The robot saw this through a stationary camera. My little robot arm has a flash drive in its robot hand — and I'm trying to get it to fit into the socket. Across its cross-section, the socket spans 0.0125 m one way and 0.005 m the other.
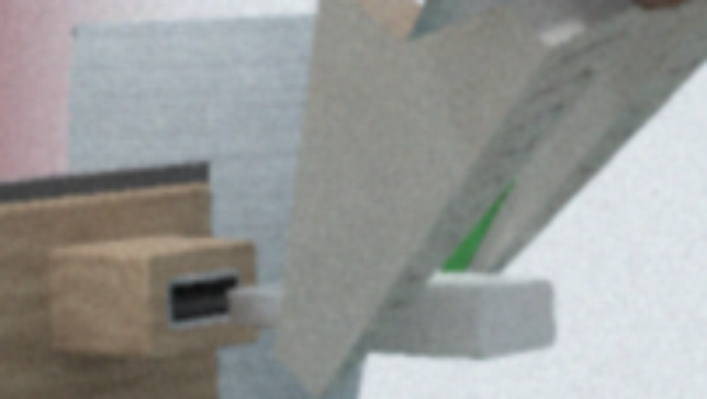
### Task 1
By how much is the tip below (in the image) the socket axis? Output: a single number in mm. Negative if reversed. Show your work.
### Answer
Tip at (260, 303), socket at (204, 298)
Gap along the axis ≈ 9.8 mm
Pushed straight in, it lands at (204, 300)
Its miss has a component of 1.4 px toward the bottom of the picture
Scale that way ≈ 7.91 px/mm
Offset = 1.4 / 7.91 = 0.2 mm
So: 0.2
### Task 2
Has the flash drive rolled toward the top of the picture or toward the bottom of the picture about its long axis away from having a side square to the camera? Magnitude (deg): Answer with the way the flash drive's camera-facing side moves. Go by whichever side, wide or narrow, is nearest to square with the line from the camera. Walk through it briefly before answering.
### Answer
Across its tip, its midline runs from (259, 285) to (261, 321)
Square to the camera, that would run from (261, 285) to (259, 321)
So it's rolled about 8° toward the bottom of the picture
So: 8° down
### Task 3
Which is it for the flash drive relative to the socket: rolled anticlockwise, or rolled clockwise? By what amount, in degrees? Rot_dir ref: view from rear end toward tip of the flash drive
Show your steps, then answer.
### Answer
Across its tip, its midline runs from (259, 285) to (261, 321)
Matched to the socket, that would run from (259, 285) to (261, 321)
So it's rolled about 0°
So: 0°
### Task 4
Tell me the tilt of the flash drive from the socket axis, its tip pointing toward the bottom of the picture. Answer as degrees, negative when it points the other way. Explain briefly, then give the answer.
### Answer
Tip at (260, 303)
30 mm back along its center line: (444, 314)
If it were straight, that would be at (444, 314)
The difference has a component of 0.0 px toward the top of the picture
At about 8.54 px/mm, that's 0.0 / 8.54 = 0.0 mm
Its rear end leans asin(0.0 / 30) = 0° that way
So: 0
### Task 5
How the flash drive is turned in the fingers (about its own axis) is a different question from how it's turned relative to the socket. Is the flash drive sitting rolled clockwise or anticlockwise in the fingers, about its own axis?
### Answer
Clockwise
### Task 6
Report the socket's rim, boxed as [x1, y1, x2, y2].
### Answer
[169, 274, 239, 324]
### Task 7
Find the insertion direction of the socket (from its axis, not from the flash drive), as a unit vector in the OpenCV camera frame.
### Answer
[-0.72, 0.07, 0.69]
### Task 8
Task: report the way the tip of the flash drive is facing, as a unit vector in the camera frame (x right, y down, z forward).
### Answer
[-0.72, 0.07, 0.69]
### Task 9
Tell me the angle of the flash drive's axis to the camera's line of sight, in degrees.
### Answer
47
